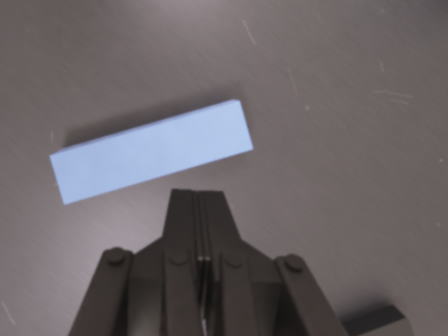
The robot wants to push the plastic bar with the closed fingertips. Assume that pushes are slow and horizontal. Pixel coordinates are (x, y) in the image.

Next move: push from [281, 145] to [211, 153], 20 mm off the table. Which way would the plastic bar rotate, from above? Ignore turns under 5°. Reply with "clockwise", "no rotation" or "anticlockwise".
no rotation
